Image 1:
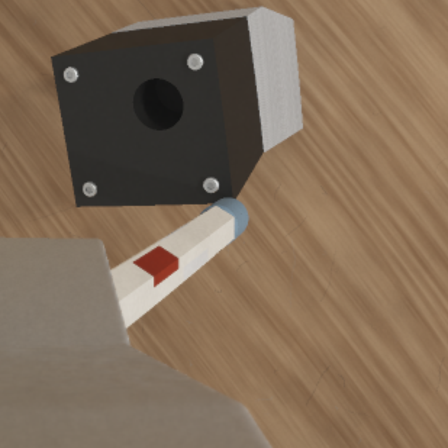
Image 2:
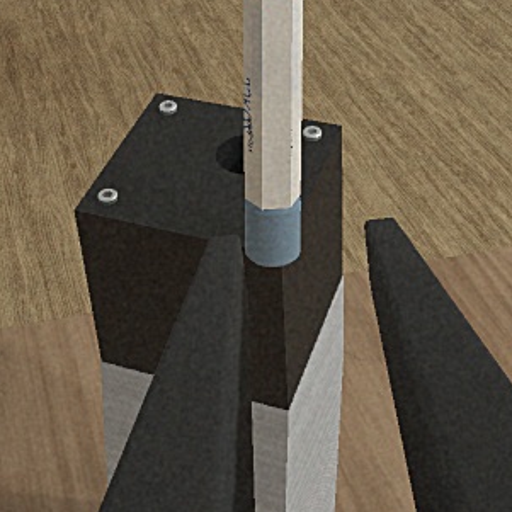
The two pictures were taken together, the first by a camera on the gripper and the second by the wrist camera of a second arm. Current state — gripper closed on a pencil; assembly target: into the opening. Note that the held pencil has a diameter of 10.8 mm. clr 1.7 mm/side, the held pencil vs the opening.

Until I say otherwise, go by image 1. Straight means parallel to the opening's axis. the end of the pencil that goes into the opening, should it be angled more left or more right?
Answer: left

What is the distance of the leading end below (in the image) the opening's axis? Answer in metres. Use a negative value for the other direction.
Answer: 0.027

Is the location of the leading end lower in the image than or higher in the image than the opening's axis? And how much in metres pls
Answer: lower, 0.027 m

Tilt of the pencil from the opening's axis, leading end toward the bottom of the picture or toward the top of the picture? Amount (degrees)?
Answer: down, 10°

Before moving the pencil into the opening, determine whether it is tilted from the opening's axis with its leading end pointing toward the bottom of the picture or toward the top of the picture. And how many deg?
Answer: down, 10°
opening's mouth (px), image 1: [157, 104]
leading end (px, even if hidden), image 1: [229, 217]
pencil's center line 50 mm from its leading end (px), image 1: [167, 262]
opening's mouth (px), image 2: [246, 154]
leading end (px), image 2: [272, 254]
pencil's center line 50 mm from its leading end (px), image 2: [273, 19]
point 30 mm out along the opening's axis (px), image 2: [239, 42]
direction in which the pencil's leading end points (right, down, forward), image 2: [0.02, 0.91, 0.42]
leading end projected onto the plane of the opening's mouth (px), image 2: [273, 264]
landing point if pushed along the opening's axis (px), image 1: [231, 213]

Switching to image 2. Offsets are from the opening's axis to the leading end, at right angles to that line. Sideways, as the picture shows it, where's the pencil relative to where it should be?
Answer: Too far right

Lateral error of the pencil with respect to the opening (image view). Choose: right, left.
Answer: Right
